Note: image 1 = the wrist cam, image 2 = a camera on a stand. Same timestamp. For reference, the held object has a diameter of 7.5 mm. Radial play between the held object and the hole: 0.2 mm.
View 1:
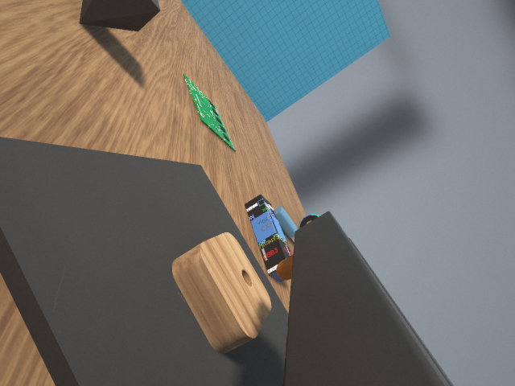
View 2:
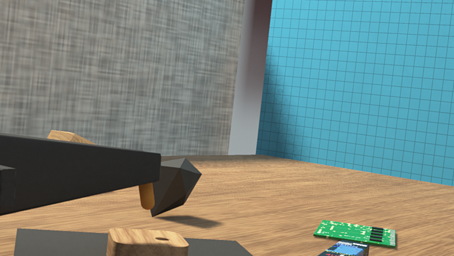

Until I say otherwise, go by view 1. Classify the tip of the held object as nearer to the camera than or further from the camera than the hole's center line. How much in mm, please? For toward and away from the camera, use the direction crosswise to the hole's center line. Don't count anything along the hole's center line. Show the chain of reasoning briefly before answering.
View 1: leading end at (278, 274), hole at (247, 277)
View 2: leading end at (148, 209), hole at (162, 238)
Let g be the gap along the axis, d the offset away from view 1's camera, and s the offset downward in view 1
s ≈ 5.0 mm
In view 1 it looks 11.4 mm out along the axis: 0.93 g + 0.37 d - 0.01 s = 11.4
In view 2 it looks -9.0 mm across the axis (right is positive): 1.0 d + 0.05 s = -9.0
Solving: g = 16.0 mm, d = -9.2 mm
Answer: 9.2 mm nearer

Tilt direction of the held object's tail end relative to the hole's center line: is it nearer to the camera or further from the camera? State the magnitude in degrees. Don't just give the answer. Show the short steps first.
Leading end at (278, 274)
10 mm back along its center line: (298, 262)
If it were straight, that would be at (300, 262)
The difference has a component of 1.3 px nearer to the camera
At about 0.58 px/mm, that's 1.3 / 0.58 = 2.2 mm
Its tail end leans asin(2.2 / 10) = 13° that way, so its leading end points further from the camera
Answer: 13 deg nearer
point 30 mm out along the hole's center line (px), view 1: (306, 244)
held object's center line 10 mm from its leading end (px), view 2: (146, 191)
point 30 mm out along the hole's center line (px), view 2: (168, 184)
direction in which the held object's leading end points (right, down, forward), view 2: [0.13, 0.99, 0.04]
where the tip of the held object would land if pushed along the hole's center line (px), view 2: (145, 239)
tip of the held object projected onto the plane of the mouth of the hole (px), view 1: (245, 293)

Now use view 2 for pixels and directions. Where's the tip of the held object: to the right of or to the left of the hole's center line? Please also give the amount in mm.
9.1 mm left
